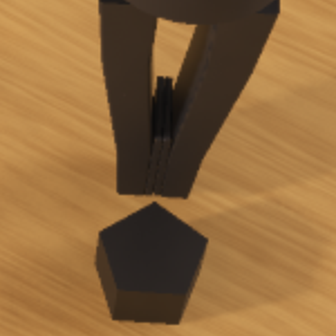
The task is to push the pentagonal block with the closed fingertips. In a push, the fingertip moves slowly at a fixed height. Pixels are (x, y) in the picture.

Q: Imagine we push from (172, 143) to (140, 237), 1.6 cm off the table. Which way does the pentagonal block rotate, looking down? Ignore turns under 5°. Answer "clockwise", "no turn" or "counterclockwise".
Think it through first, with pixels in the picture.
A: In the picture, it goes mostly down.
The center of mass is at (150, 266). Projected to the push's height, it's at (151, 259).
The push's line passes left of the center of mass.
Pushing down, left of the center of mass, turns it counterclockwise.
Answer: counterclockwise
